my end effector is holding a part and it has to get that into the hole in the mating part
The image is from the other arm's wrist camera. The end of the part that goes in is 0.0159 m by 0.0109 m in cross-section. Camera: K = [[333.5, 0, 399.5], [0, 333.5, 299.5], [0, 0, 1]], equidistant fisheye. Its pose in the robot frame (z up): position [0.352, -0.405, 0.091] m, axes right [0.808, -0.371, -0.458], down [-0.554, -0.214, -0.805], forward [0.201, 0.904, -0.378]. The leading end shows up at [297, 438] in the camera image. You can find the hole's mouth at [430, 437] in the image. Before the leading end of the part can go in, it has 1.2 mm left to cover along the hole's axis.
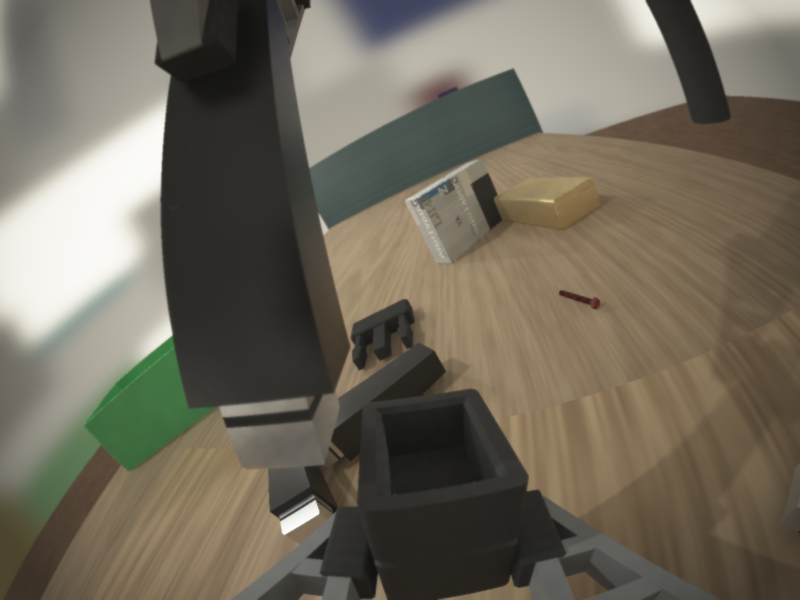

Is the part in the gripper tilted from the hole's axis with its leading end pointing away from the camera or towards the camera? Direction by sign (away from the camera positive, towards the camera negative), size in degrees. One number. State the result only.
-6

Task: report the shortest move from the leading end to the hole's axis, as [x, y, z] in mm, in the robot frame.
[15.8, -6.9, -6.6]

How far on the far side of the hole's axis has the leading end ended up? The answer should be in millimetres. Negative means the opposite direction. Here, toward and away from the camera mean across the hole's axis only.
4.1

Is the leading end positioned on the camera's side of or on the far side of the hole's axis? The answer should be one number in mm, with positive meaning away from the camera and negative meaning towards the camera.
4.1

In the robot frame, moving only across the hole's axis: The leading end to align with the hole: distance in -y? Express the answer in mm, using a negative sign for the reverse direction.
6.9

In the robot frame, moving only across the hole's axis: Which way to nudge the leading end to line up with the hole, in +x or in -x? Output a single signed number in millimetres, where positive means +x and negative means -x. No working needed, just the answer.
15.8

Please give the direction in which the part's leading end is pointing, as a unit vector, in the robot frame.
[-0.38, -0.16, -0.91]

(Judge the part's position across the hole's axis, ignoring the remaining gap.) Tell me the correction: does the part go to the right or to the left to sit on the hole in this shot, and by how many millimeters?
To the right, 18.0 millimeters

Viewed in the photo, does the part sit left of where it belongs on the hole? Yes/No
Yes

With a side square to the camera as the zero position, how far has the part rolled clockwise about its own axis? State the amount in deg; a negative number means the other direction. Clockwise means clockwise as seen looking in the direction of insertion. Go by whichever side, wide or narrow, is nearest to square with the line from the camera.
22

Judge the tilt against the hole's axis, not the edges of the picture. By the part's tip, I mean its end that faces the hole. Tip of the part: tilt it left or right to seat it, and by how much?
Left by 2°

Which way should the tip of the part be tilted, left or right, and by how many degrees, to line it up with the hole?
Left, 2 degrees

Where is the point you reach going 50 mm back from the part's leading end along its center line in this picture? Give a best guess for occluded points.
[237, 88]

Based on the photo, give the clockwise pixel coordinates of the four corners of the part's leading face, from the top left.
[278, 418], [338, 411], [324, 464], [246, 469]

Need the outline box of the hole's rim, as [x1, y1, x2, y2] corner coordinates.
[381, 398, 498, 490]

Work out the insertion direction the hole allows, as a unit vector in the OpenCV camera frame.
[0.11, 0.97, 0.22]

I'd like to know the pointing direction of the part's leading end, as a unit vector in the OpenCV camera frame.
[0.17, 0.98, 0.12]

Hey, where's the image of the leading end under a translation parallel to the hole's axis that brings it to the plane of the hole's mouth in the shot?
[299, 444]
